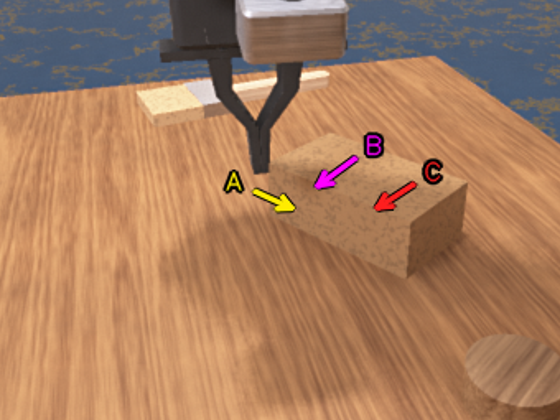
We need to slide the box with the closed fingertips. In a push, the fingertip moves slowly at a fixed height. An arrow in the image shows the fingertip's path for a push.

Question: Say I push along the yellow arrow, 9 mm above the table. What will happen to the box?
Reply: It slides, and turns counterclockwise by about 10° (seen from above).
